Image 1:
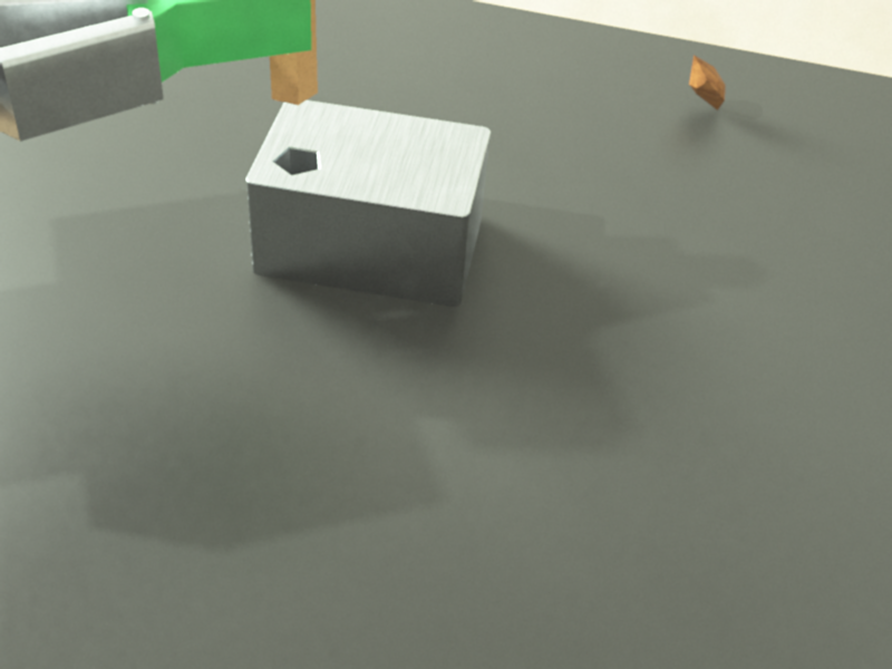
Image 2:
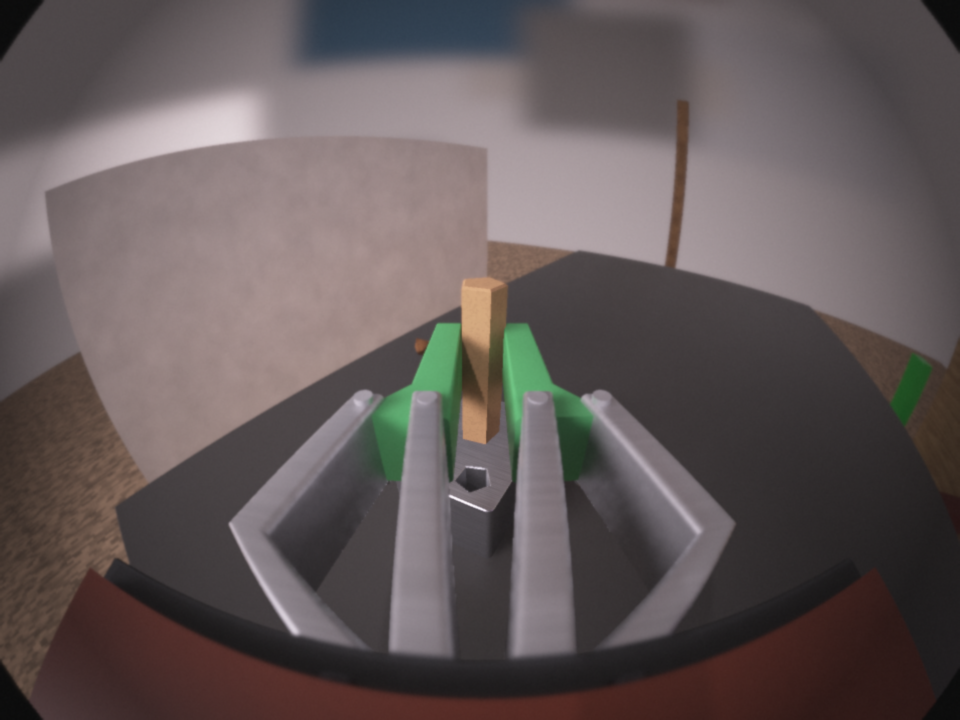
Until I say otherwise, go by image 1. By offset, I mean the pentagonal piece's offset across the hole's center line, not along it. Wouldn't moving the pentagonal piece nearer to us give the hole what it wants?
No
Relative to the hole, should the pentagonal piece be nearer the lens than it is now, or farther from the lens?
Farther
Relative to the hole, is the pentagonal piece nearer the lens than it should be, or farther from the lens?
Nearer
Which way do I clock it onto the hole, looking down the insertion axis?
Clockwise
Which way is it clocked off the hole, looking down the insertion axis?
Counterclockwise
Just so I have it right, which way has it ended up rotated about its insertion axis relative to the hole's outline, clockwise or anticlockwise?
Anticlockwise
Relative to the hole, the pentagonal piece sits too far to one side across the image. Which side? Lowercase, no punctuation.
left
